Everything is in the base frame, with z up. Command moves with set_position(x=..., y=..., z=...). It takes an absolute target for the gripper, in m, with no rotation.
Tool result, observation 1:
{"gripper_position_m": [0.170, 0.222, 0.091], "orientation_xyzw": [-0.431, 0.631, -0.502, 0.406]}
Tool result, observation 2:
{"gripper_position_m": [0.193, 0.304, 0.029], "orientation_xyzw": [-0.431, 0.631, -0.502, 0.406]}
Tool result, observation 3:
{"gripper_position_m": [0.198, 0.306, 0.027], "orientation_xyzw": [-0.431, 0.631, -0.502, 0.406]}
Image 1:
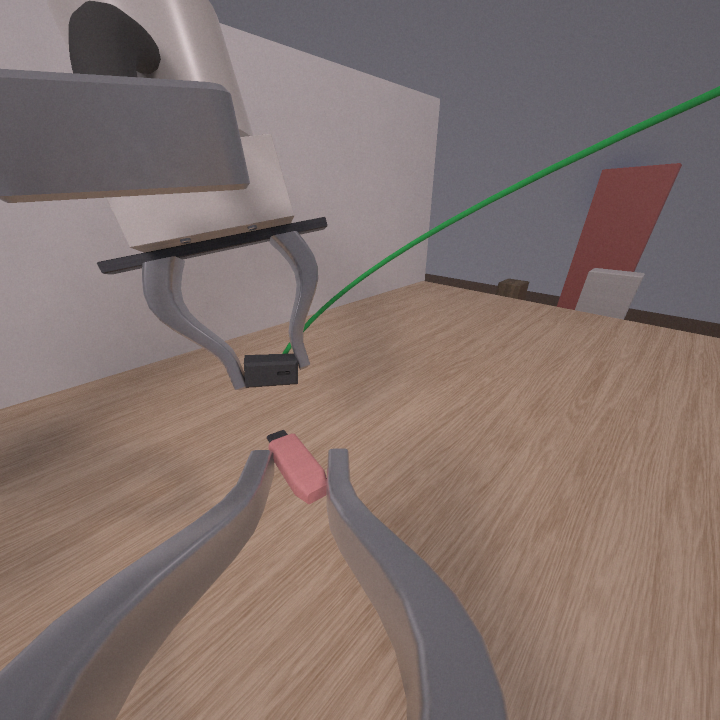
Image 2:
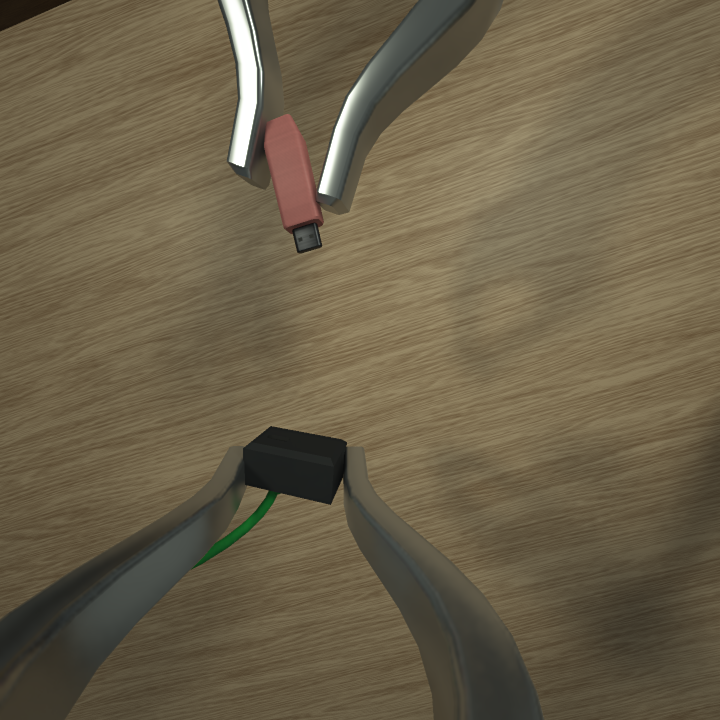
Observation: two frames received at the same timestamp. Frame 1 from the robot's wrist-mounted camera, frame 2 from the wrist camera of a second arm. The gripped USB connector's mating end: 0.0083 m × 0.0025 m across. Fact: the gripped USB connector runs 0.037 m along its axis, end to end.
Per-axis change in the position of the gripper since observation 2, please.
[0.005, 0.002, -0.002]
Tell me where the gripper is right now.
[0.198, 0.306, 0.027]
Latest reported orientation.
[-0.431, 0.631, -0.502, 0.406]
